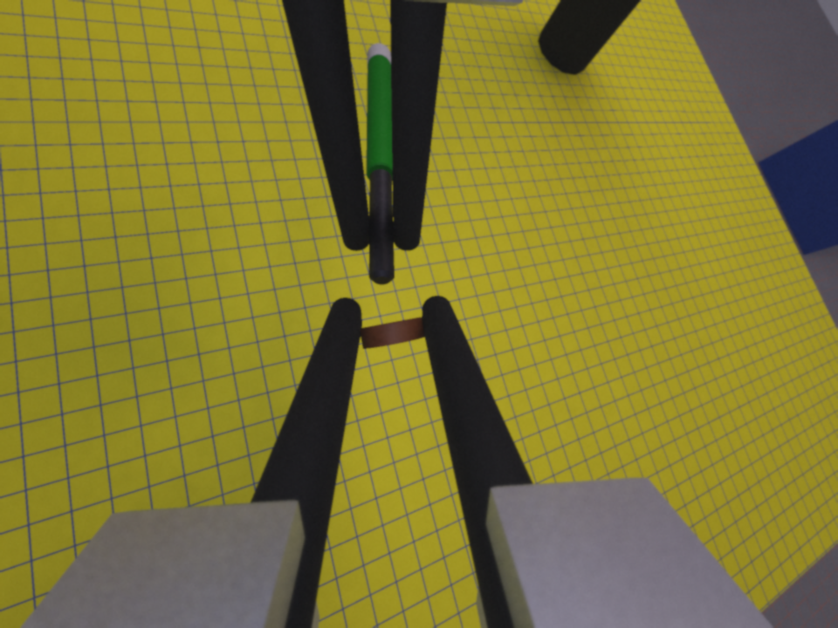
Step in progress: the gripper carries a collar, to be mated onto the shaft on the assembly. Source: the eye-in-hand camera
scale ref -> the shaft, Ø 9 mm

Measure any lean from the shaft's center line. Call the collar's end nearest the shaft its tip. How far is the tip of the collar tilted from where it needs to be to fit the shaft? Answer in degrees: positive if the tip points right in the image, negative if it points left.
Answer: -9°
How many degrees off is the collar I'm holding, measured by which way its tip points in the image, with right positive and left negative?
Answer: -9°
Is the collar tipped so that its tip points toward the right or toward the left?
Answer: Its tip points toward the left.
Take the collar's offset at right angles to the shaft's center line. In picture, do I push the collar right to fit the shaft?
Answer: No
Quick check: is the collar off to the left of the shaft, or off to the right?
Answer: It's off to the right.
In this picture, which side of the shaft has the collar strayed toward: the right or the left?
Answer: It has strayed toward the right.
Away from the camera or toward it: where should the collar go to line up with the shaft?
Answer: Toward it
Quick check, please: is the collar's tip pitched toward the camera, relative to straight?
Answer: Yes
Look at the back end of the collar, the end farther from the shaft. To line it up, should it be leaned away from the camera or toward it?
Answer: Toward it
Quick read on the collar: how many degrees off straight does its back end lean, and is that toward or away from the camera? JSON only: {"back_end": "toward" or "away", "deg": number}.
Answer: {"back_end": "away", "deg": 23}
